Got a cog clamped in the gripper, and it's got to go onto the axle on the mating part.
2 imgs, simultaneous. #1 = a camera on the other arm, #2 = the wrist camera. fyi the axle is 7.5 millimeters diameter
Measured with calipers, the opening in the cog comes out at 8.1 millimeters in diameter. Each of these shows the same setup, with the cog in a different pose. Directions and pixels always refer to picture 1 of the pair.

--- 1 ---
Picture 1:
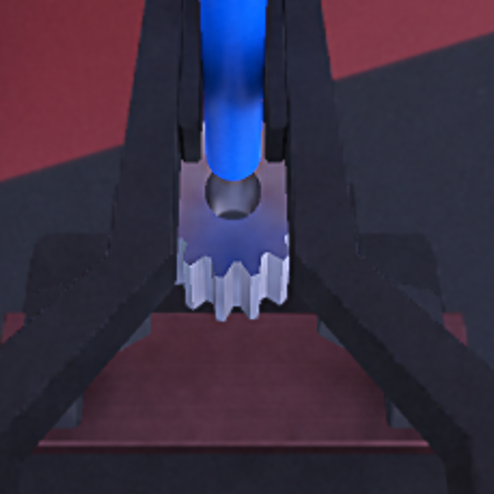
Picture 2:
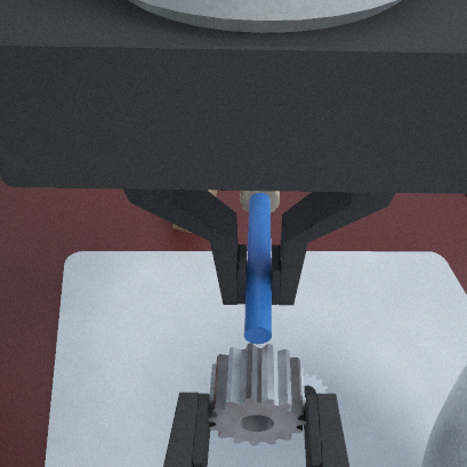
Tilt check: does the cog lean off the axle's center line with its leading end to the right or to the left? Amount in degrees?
0°
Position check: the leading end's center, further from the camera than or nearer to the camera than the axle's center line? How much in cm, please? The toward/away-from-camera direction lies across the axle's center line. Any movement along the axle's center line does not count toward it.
0.00 cm
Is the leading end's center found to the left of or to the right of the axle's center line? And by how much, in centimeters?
0.00 cm
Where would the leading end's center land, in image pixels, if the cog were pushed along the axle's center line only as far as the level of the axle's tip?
[233, 153]

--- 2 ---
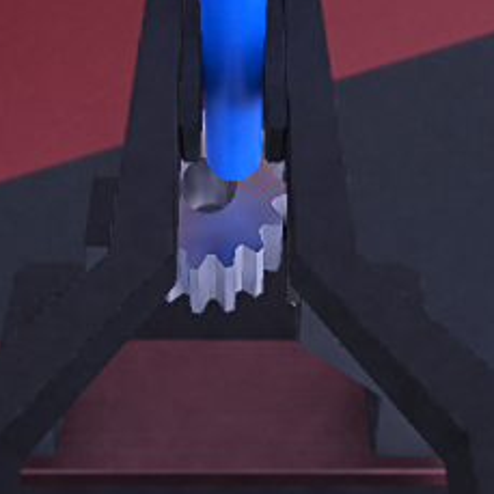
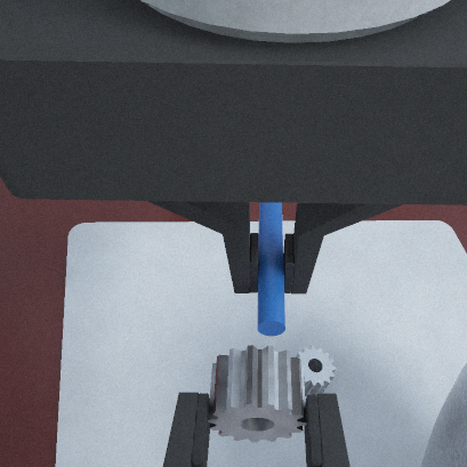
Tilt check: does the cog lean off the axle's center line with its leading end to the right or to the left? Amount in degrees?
0°
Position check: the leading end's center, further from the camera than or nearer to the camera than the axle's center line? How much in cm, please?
Further, 0.13 cm
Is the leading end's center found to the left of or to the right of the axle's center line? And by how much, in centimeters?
Left, 0.34 cm
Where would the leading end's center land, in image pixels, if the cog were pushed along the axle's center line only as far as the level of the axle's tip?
[207, 144]

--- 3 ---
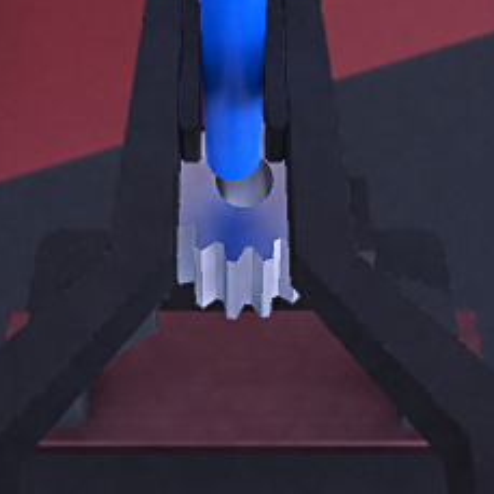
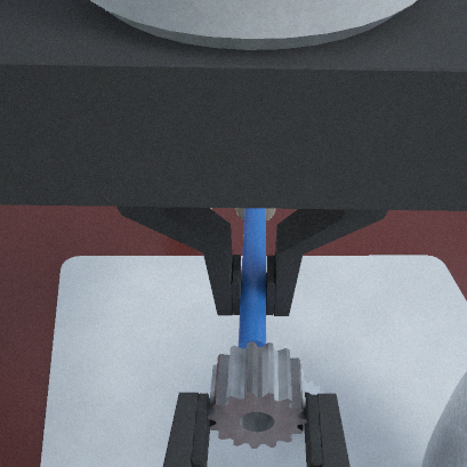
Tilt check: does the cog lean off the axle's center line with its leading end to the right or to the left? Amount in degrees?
0°
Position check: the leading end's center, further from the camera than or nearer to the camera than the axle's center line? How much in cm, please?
0.00 cm
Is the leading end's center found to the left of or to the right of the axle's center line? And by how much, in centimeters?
Right, 0.16 cm
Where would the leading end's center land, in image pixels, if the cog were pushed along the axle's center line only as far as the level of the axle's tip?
[245, 153]

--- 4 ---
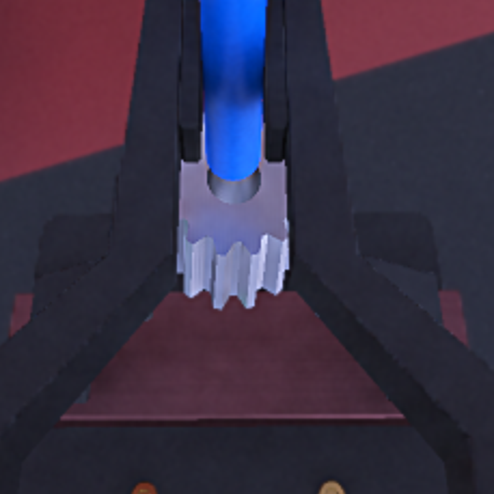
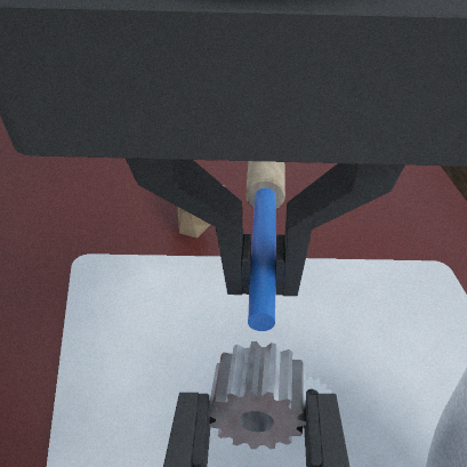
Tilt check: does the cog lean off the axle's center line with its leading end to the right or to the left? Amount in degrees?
Right, 3°
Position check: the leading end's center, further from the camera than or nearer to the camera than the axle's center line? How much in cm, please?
Further, 0.34 cm
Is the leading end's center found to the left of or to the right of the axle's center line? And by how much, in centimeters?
Right, 0.01 cm
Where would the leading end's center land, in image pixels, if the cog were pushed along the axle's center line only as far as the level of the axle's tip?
[234, 128]
